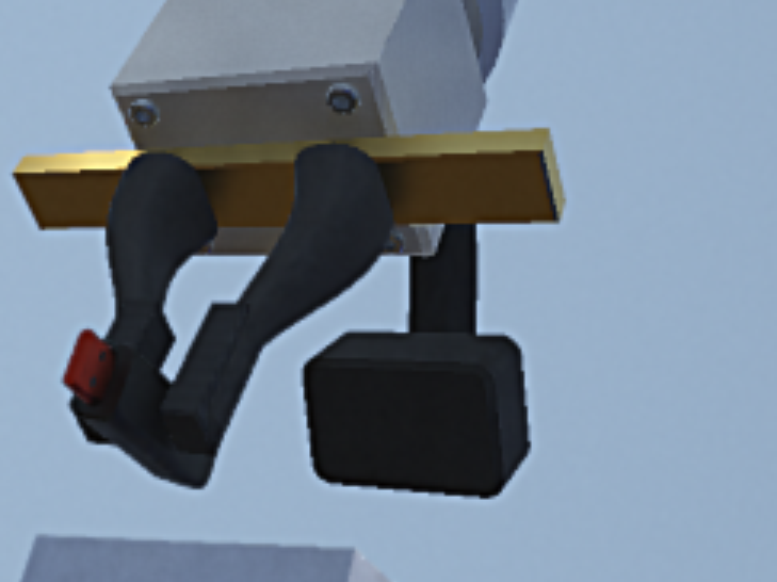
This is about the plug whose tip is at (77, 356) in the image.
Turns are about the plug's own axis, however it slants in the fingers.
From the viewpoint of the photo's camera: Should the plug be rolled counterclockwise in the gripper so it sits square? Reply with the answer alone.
yes
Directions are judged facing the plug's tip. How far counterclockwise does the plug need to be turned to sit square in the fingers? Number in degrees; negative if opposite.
6
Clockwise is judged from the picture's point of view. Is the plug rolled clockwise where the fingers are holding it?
yes
